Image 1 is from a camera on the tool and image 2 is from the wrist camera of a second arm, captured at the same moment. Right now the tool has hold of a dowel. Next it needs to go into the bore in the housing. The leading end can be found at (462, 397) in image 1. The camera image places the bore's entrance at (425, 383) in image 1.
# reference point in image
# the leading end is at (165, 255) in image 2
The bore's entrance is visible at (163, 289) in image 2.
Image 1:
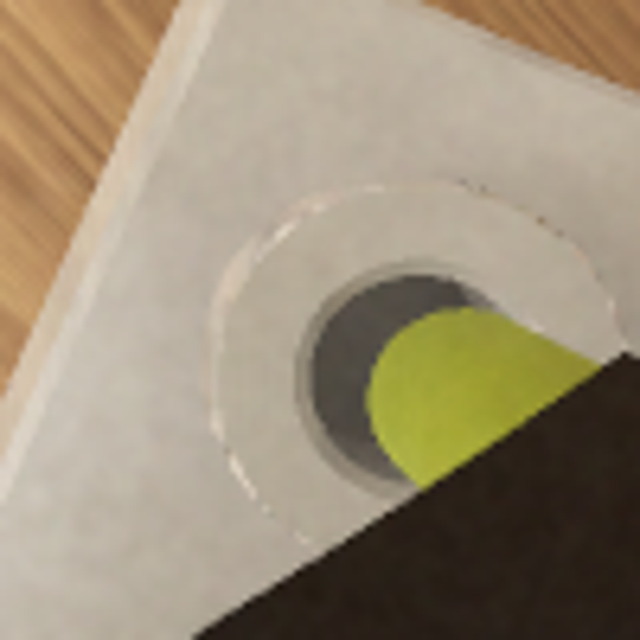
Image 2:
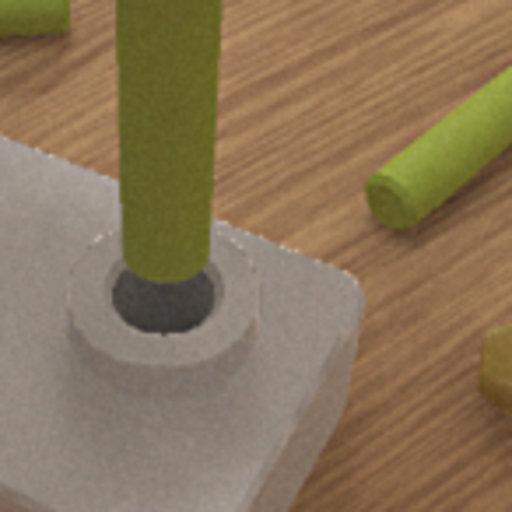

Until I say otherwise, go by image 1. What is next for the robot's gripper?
It's lined up and straight, so guide it straight in.

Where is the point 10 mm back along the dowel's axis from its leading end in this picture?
(496, 422)

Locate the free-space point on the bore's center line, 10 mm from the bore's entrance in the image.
(455, 407)

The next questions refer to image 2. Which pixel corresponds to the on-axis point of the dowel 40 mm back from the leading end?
(168, 25)

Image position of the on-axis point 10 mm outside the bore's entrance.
(163, 242)

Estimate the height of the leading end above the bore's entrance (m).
0.0083 m

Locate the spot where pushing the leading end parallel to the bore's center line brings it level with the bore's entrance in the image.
(165, 293)

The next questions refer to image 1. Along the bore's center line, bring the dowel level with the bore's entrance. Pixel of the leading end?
(437, 378)

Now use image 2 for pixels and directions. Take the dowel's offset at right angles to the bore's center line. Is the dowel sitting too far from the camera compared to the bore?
No

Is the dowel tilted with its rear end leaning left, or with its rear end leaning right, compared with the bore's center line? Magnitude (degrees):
0 degrees
